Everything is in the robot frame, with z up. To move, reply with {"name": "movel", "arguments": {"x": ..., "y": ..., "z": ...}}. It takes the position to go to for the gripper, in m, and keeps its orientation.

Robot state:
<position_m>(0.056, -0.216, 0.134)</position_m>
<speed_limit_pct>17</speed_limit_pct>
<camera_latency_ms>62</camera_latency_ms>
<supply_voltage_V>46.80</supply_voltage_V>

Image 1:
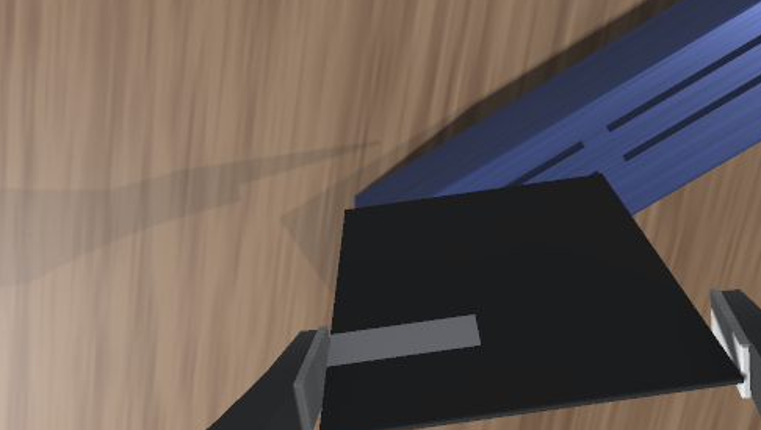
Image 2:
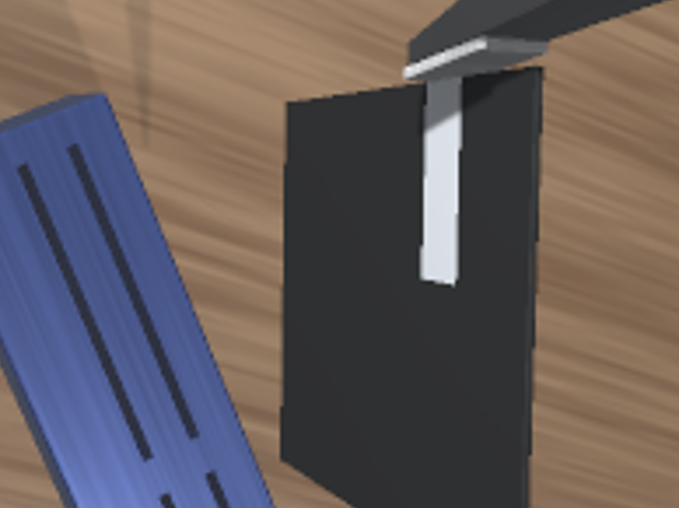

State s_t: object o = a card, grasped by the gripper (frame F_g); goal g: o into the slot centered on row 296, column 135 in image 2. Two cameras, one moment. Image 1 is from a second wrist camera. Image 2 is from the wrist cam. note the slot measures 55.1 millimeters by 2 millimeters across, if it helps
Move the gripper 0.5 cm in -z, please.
{"name": "movel", "arguments": {"x": 0.056, "y": -0.216, "z": 0.129}}
